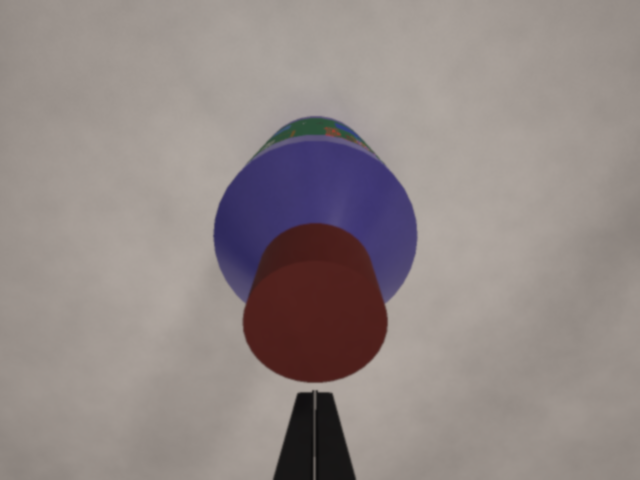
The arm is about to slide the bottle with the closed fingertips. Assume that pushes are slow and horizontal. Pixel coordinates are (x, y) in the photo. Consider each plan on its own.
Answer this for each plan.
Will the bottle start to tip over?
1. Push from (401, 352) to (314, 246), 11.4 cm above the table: Yes
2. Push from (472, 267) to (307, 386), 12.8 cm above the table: Yes
